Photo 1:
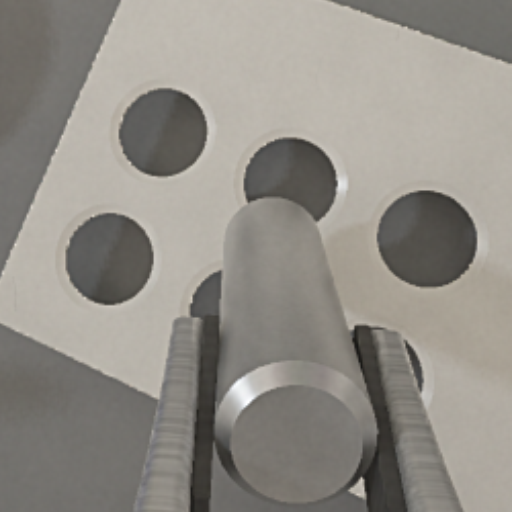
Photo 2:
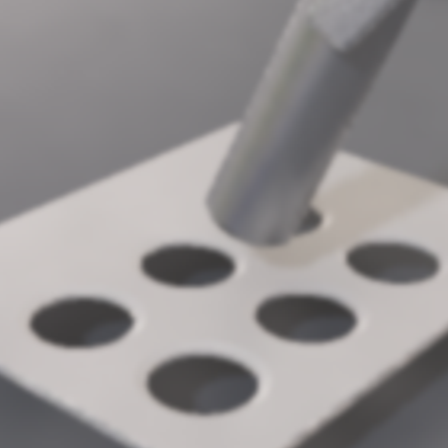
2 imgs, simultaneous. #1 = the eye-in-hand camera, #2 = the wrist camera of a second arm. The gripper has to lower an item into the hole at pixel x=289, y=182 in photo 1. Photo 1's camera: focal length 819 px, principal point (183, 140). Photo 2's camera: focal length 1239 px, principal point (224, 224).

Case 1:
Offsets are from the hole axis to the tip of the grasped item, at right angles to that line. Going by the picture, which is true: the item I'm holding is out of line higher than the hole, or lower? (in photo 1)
lower

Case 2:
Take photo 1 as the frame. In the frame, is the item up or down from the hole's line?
It's down from the line in the frame.

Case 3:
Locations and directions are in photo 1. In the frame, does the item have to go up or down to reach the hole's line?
It has to go up in the frame.

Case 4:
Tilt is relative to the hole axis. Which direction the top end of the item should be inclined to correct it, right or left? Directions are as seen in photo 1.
It should be inclined to the left.

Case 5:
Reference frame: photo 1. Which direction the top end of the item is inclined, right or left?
It is inclined to the right.

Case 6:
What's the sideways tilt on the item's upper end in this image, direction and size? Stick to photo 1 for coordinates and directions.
Right, 5°

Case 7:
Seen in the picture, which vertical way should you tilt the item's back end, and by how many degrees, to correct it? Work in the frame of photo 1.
Up, 21°

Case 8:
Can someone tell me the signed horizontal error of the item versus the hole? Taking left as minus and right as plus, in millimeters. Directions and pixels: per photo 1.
-3.4 mm

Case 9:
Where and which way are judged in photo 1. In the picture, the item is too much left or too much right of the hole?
Too much left
